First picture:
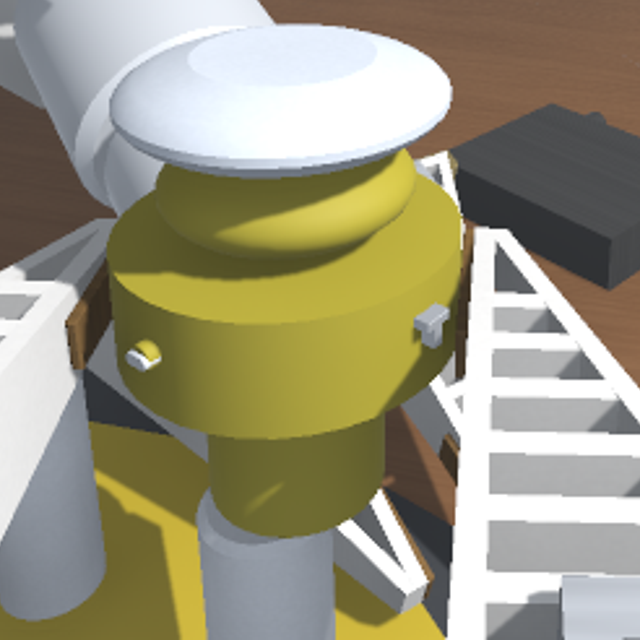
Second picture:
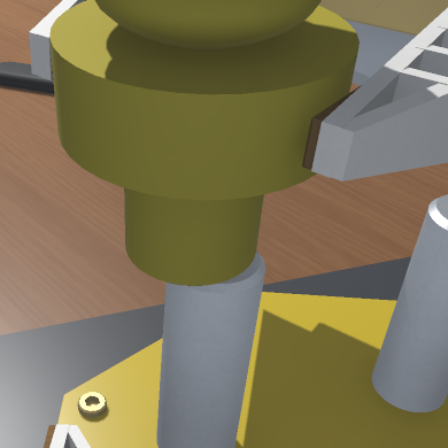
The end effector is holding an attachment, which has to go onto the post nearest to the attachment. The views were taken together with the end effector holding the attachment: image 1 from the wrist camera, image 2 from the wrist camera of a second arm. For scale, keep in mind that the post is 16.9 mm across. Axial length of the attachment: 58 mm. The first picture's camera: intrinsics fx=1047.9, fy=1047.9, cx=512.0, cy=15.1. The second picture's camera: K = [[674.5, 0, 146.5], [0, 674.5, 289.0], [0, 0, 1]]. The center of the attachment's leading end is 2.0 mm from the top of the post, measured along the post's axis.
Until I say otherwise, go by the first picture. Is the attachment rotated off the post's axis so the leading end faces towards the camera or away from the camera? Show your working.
If it were straight, the attachment would be seen about 47° from end-on
It's seen about 50° from end-on
Its upper end leans 50 - 47 = 3° away from the camera, so its leading end points towards the camera
Answer: towards

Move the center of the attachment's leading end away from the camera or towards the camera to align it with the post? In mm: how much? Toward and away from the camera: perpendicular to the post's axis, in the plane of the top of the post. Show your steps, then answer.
The first picture: leading end at [299, 474], post at [264, 498]
The second picture: leading end at [190, 245], post at [217, 257]
Let g be the gap along the axis, d the offset away from the first picture's camera, and s the offset to the right in the first picture
s ≈ 4.5 mm
In the first picture it looks 2.2 mm out along the axis: 0.72 g + 0.69 d - 0.01 s = 2.2
In the second picture it looks 1.6 mm out along the axis: 0.82 g - 0.56 d + 0.15 s = 1.6
Solving: g = 2.0 mm, d = 1.2 mm
Answer: towards, 1.2 mm

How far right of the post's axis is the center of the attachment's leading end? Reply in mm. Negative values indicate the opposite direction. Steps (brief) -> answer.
Leading end at [299, 474], post at [264, 498]
Gap along the axis ≈ 2.0 mm
Pushed straight on, it lands at [299, 486]
Its miss has a component of 36.1 px right
Scale that way ≈ 7.98 px/mm
Offset = 36.1 / 7.98 = 4.5 mm
Answer: 4.5

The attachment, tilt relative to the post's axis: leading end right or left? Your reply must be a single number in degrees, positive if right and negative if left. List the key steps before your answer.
Leading end at [299, 474]
50 mm back along its center line: [286, 118]
If it were straight, that would be at [282, 125]
The difference has a component of 4.5 px right
At about 8.91 px/mm, that's 4.5 / 8.91 = 0.5 mm
Its upper end leans asin(0.5 / 50) = 1° that way, so its leading end points left
Answer: -1

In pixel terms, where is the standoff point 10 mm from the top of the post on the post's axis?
[260, 436]

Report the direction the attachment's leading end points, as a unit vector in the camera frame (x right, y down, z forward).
[-0.03, 0.95, 0.30]

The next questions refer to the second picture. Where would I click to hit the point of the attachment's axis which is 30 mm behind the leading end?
[200, 74]

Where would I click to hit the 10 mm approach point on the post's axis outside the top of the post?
[222, 207]

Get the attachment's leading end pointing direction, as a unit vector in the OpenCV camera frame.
[-0.01, 0.76, 0.65]

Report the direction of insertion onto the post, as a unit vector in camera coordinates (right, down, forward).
[-0.03, 0.78, 0.62]

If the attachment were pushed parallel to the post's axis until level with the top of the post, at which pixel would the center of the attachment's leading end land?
[189, 254]
